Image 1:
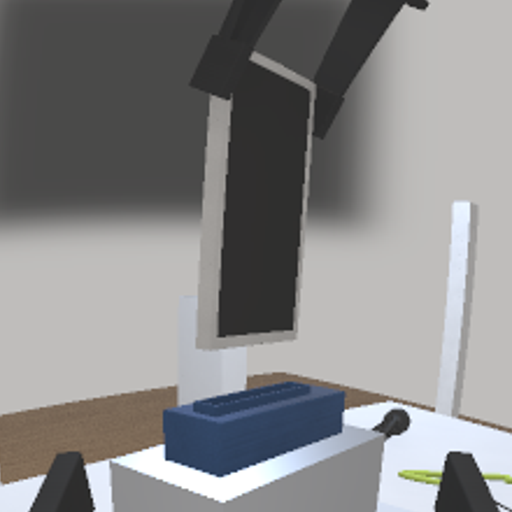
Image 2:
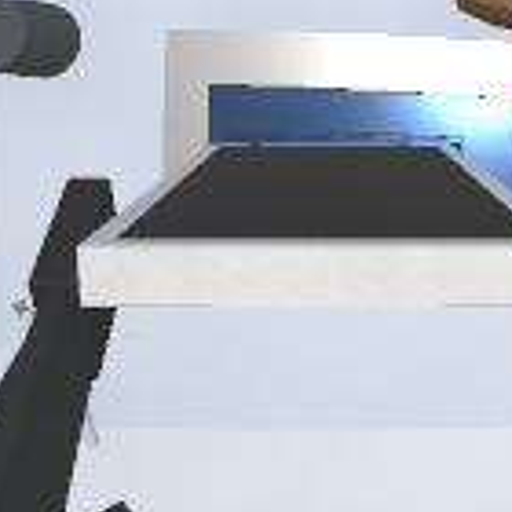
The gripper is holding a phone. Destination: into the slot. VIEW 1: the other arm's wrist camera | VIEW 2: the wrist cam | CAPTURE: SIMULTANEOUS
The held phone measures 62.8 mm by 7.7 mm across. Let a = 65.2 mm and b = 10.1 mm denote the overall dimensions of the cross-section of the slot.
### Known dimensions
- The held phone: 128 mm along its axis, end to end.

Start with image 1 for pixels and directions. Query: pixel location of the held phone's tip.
[250, 343]

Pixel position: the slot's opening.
[257, 391]

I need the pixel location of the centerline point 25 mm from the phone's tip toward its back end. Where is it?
[254, 287]

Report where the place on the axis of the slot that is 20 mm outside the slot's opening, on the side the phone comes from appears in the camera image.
[258, 348]

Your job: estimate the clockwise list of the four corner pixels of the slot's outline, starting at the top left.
[198, 401], [290, 381], [306, 384], [215, 405]

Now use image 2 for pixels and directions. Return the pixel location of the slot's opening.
[344, 155]

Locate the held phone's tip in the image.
[329, 157]

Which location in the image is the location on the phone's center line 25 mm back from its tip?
[329, 170]

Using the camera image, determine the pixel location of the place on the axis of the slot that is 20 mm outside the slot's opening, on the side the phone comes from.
[345, 161]

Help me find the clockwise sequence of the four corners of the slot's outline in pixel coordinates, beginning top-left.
[230, 133], [458, 143], [456, 178], [229, 168]

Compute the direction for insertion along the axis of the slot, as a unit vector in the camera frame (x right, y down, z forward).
[0.00, -0.19, 0.98]

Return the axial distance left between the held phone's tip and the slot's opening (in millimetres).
22.4

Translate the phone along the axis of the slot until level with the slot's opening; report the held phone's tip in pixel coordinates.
[329, 151]

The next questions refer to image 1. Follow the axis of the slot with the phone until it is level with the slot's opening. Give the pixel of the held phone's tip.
[249, 392]

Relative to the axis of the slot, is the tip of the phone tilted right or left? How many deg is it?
2 degrees left

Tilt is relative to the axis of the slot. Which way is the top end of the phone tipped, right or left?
It's tipped right.

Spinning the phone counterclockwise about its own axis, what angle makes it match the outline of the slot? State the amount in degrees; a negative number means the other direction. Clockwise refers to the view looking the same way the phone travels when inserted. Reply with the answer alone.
-2

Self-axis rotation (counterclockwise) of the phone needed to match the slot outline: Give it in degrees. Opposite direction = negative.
-2
